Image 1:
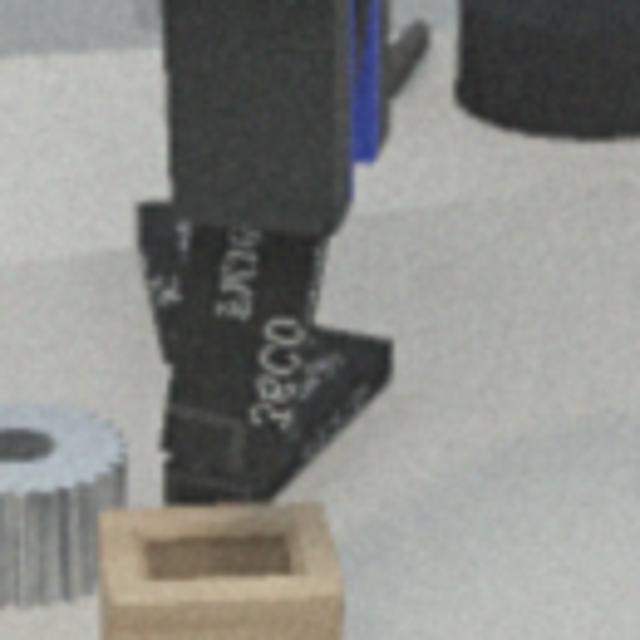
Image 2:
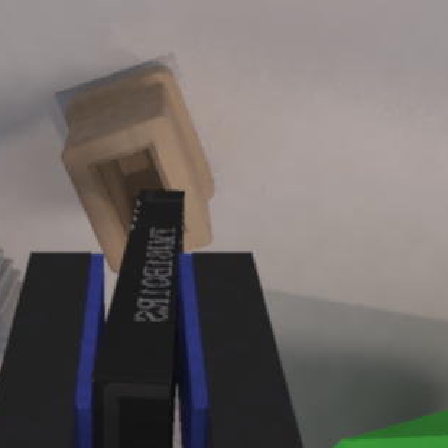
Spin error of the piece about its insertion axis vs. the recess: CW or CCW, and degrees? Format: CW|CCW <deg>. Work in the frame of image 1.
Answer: CW 21

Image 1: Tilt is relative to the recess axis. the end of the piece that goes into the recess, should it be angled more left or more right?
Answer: right

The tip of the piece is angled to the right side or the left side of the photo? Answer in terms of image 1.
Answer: It is angled to the left side.

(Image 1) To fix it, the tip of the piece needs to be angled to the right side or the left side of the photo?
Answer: It needs to be angled to the right side.

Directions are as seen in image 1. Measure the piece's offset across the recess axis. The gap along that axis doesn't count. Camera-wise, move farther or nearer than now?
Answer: Farther

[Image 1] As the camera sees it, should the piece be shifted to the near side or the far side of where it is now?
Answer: the far side
